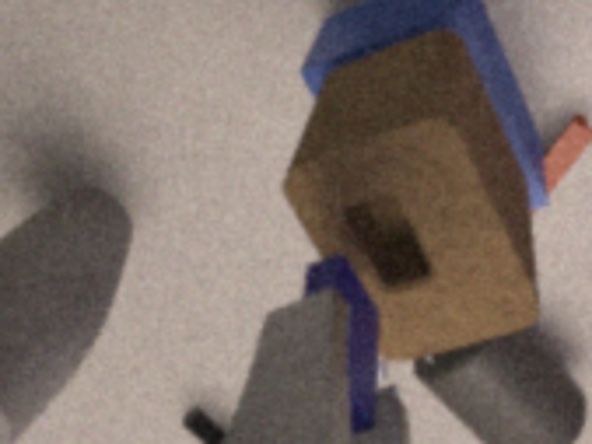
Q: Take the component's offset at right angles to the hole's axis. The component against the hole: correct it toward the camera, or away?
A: toward the camera

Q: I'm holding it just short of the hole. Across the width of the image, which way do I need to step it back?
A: To the right.
